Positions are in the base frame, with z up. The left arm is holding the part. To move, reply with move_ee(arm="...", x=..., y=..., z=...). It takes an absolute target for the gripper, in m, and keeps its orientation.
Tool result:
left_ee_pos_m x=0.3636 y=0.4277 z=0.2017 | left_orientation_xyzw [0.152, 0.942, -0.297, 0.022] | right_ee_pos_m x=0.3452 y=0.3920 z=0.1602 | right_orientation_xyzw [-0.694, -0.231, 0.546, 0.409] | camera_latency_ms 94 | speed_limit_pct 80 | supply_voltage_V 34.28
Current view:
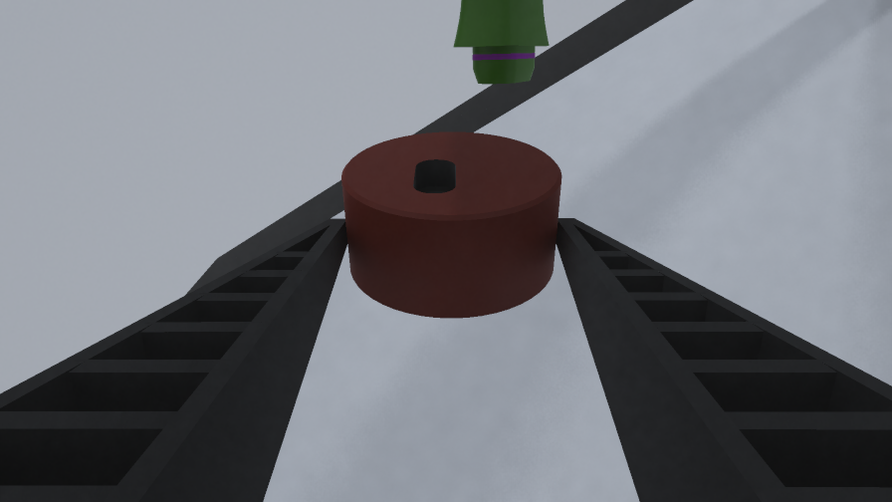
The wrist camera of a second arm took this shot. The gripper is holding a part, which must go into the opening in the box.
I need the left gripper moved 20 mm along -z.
move_ee(arm="left", x=0.3636, y=0.4277, z=0.1817)
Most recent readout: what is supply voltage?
34.28 V
